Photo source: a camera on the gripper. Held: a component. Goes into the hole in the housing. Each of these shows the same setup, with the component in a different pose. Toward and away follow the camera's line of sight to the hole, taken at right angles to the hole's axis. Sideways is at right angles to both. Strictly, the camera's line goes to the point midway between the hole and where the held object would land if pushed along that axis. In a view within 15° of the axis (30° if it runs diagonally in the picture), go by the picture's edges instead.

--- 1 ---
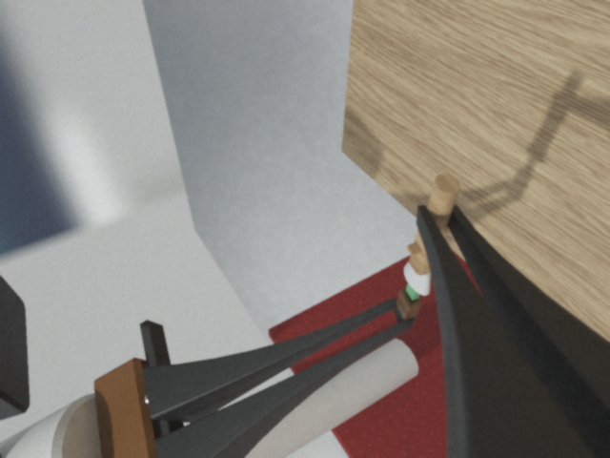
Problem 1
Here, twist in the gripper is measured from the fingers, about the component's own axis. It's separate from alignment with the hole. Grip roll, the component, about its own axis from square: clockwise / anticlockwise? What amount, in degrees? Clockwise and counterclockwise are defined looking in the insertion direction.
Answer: 22° anticlockwise
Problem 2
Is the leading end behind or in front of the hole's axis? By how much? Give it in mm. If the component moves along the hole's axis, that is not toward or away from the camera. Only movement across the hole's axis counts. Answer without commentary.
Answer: 0.0 mm
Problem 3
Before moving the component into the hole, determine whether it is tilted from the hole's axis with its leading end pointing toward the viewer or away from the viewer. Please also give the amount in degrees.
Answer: 1° toward
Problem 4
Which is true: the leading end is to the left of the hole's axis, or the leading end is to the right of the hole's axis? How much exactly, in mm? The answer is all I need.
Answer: 0.0 mm
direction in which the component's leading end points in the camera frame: [0.03, 0.58, 0.81]
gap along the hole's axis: 1.2 mm

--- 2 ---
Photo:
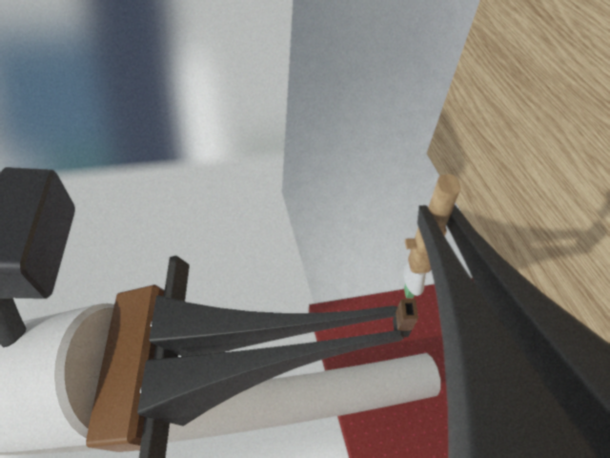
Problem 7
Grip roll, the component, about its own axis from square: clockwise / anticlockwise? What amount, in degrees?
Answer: 3° anticlockwise
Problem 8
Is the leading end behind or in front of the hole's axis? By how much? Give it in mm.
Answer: 5.1 mm behind
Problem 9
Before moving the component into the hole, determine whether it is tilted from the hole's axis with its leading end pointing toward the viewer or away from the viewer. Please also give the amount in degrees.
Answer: 3° toward
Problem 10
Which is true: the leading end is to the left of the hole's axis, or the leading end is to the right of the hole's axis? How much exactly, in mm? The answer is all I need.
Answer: 3.0 mm left
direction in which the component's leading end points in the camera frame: [0.01, 0.57, 0.82]
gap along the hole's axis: 2.7 mm

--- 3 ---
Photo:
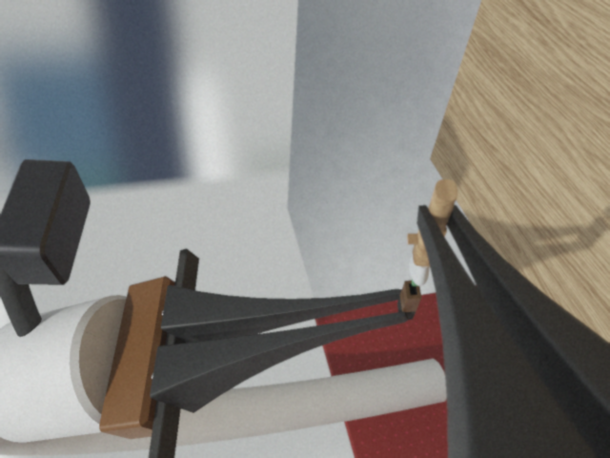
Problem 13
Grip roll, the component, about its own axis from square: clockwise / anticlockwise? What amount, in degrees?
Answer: 3° clockwise
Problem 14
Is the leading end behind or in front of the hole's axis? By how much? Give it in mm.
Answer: 1.9 mm behind
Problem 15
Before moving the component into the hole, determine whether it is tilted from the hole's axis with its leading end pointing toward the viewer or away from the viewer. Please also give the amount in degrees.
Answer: 6° away
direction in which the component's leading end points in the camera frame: [0.07, 0.48, 0.88]
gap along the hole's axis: 4.4 mm

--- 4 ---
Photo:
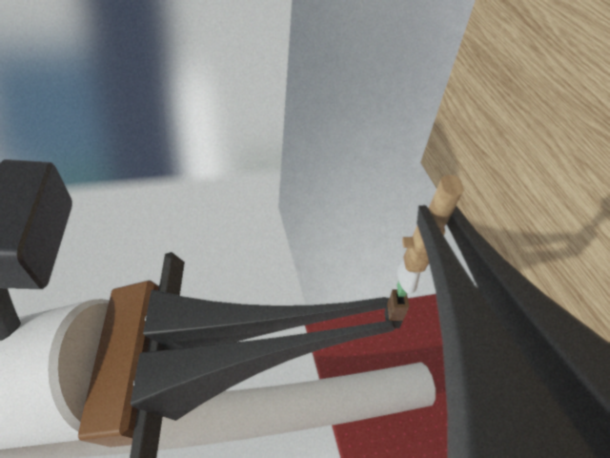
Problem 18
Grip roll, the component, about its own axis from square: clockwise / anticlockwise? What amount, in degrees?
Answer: 2° anticlockwise
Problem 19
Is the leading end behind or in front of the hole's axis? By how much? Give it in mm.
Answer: 1.4 mm behind
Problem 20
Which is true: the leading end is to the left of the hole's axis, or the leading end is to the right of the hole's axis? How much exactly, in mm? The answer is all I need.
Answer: 0.9 mm left
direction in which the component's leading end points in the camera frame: [-0.05, 0.56, 0.83]
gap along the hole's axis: 3.4 mm

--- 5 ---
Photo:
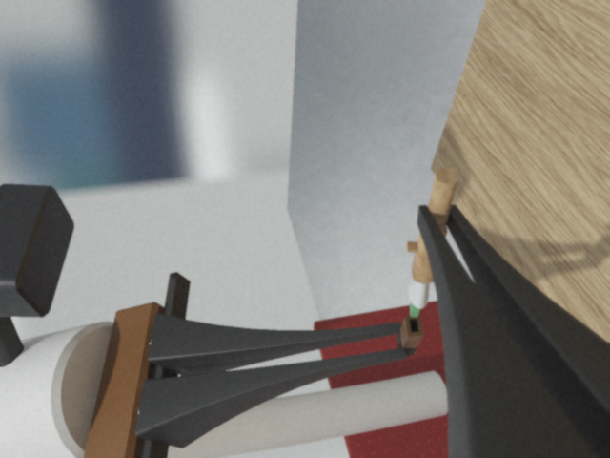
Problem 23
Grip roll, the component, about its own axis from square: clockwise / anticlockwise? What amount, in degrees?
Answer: 6° clockwise
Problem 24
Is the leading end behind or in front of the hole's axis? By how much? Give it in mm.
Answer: 4.4 mm behind
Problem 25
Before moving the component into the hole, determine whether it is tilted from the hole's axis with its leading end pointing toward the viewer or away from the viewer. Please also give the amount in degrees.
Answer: 10° toward
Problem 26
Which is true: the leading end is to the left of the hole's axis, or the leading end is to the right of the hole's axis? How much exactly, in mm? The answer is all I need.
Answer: 2.3 mm left
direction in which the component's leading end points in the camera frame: [0.02, 0.71, 0.71]
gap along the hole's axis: 2.4 mm

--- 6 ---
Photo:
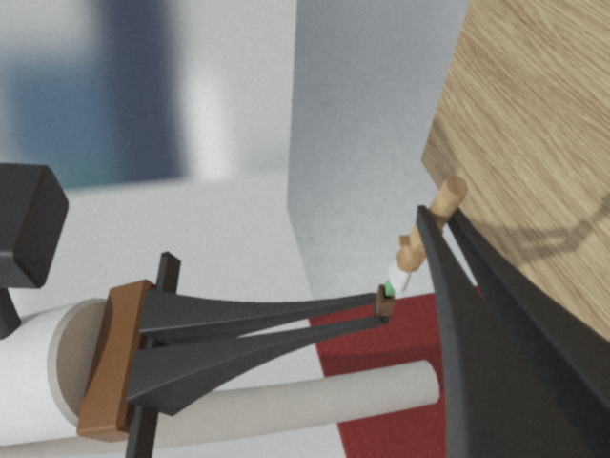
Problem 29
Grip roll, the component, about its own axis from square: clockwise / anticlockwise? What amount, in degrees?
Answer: 0°
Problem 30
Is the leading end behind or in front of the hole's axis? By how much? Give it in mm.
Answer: 1.1 mm in front
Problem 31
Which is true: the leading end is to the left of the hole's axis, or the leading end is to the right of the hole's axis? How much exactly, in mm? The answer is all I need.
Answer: 0.3 mm right
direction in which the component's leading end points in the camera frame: [-0.15, 0.55, 0.82]
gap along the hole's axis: 5.4 mm

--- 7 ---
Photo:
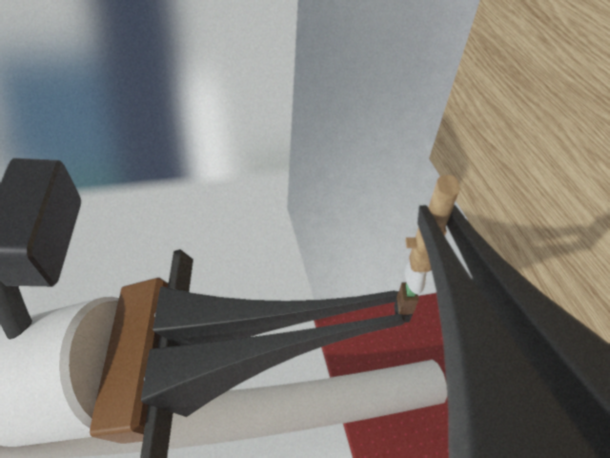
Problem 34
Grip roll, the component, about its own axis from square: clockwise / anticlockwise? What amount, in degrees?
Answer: 0°
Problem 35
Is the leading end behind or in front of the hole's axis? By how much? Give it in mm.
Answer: 0.0 mm
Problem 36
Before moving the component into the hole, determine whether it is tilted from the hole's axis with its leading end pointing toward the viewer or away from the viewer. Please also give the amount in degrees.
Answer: 0°
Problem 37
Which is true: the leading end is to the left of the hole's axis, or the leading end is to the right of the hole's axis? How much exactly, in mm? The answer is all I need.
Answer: 0.0 mm
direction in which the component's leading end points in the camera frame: [0.02, 0.56, 0.83]
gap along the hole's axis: 0.1 mm

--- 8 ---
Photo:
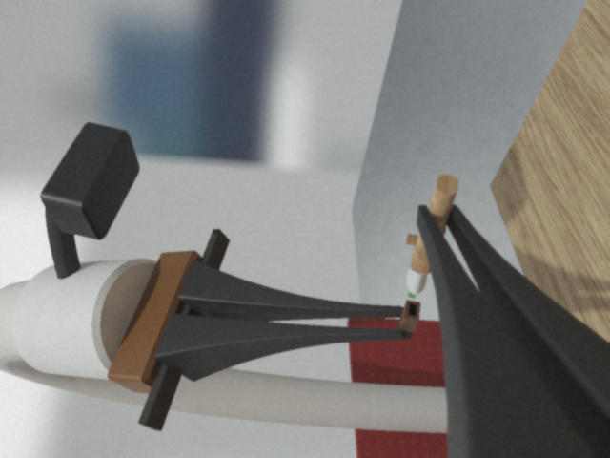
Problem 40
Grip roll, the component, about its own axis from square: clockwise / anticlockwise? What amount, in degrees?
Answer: 15° clockwise
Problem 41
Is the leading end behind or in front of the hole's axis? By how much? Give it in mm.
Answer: 1.6 mm behind
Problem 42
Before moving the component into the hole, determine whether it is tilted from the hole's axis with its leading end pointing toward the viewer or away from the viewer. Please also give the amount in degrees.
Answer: 0°
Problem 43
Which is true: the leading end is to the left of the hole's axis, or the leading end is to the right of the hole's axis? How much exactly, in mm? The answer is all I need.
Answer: 2.8 mm left
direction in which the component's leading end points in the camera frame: [0.03, 0.57, 0.82]
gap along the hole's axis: 11.1 mm
